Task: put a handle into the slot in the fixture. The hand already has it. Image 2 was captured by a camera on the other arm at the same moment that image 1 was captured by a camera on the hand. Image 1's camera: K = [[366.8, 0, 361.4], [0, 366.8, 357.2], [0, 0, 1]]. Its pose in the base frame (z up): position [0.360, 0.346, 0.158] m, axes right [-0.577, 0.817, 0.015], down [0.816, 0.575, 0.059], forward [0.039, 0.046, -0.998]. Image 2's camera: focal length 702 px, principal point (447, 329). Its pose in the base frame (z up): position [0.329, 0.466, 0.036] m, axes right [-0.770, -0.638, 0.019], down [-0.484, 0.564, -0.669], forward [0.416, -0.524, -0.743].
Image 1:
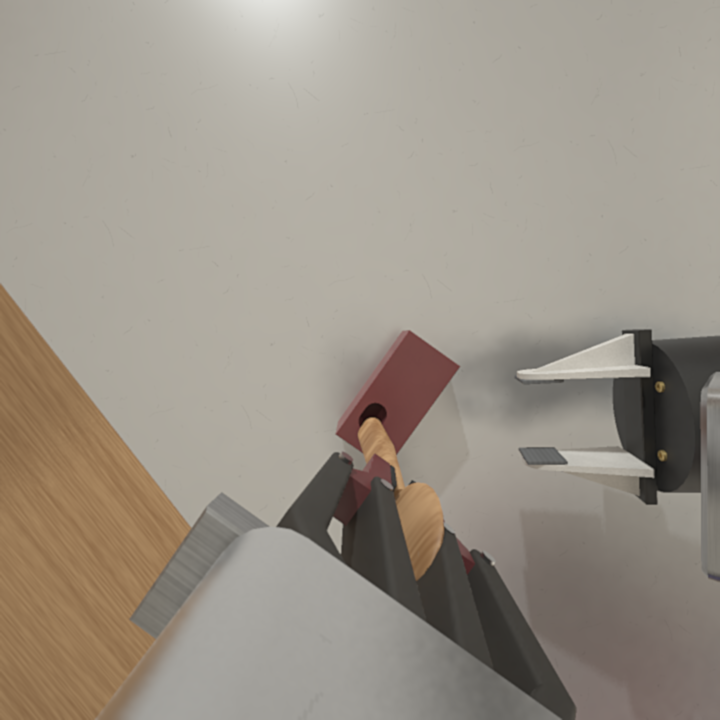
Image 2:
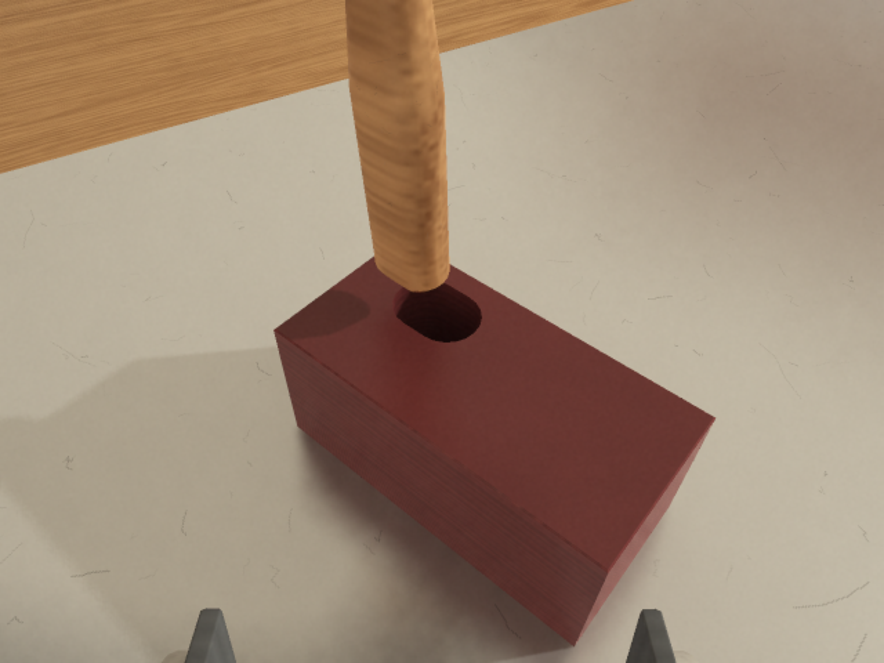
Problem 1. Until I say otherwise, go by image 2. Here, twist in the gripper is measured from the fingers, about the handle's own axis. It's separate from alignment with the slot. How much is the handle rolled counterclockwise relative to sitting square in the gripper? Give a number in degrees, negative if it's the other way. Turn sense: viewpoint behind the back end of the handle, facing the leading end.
0
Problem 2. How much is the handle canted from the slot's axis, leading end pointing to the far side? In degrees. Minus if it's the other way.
5
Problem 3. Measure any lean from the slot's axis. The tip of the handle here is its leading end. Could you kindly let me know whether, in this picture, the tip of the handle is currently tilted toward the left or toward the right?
The tip is tilted toward the right.
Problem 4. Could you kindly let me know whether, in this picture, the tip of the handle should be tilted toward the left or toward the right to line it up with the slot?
The tip should be tilted toward the left.
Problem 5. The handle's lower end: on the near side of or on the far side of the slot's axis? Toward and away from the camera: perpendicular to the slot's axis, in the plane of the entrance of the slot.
Far side
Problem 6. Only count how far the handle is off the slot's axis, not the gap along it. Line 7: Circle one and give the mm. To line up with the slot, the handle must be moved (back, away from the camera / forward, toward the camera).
Forward, toward the camera, 3.2 mm
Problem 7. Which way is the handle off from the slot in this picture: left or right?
left
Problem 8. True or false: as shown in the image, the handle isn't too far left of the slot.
False
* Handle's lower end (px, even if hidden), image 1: (369, 428)
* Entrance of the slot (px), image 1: (372, 417)
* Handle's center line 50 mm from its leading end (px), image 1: (381, 457)
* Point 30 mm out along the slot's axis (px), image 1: (375, 429)
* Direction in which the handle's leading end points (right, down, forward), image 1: [-0.10, -0.09, 0.99]
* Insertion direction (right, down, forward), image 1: [-0.02, -0.06, 1.00]
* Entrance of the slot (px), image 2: (436, 309)
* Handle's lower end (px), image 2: (413, 276)
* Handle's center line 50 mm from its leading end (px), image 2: (394, 65)
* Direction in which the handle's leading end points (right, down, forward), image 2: [0.02, 0.60, 0.80]
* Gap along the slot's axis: 7.0 mm
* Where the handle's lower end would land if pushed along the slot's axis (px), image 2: (413, 299)
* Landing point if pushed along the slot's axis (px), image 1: (368, 426)
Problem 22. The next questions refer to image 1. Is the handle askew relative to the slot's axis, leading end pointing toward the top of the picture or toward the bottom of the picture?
Up
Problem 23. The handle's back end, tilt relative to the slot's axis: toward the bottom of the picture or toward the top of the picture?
Down
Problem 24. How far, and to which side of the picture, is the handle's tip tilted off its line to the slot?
5° to the left
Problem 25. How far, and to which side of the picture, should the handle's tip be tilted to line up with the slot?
5° to the right
